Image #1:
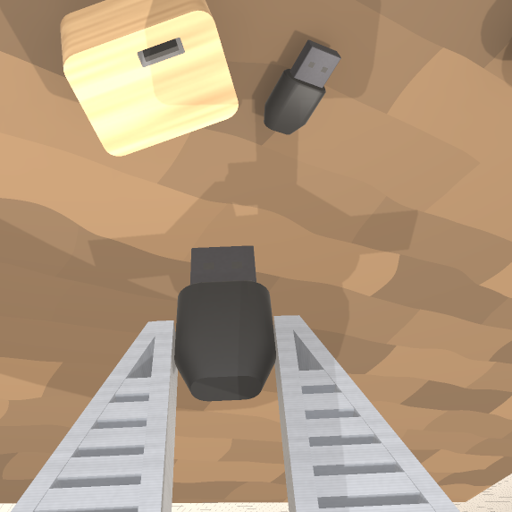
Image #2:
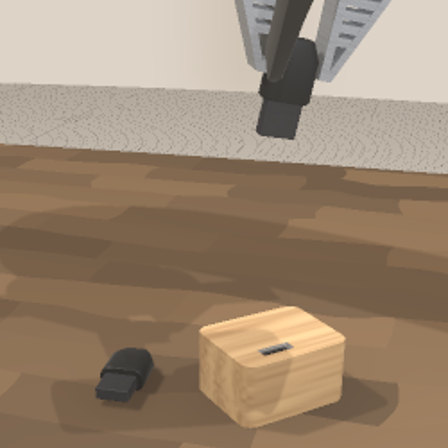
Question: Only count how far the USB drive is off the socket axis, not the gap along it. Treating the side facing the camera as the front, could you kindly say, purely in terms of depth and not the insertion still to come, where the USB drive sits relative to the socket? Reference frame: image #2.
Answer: Behind it
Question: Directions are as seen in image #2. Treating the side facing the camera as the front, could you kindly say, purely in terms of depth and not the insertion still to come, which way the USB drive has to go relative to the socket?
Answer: Toward the front
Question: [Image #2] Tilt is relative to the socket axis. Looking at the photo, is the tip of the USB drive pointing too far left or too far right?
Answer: It's pointing too far left.
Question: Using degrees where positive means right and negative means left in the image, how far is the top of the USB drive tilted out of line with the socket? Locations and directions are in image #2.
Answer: 13°
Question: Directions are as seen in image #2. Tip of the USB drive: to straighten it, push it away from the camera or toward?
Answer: Toward
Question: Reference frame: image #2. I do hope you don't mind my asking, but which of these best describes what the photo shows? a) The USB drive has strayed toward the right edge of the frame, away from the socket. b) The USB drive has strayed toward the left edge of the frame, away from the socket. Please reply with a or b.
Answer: b
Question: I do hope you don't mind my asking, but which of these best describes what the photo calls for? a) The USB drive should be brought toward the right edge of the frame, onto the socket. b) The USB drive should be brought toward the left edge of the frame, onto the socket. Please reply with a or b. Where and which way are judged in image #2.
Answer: a
